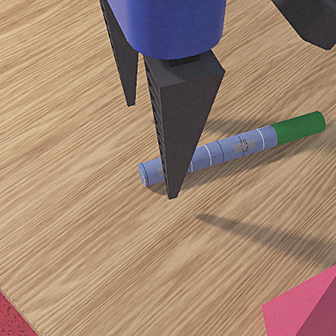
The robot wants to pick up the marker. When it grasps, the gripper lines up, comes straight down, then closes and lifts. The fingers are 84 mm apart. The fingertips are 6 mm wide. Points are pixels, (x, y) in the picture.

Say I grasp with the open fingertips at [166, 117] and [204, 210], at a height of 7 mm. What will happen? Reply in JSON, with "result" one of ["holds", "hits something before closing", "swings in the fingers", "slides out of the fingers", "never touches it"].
{"result": "holds"}
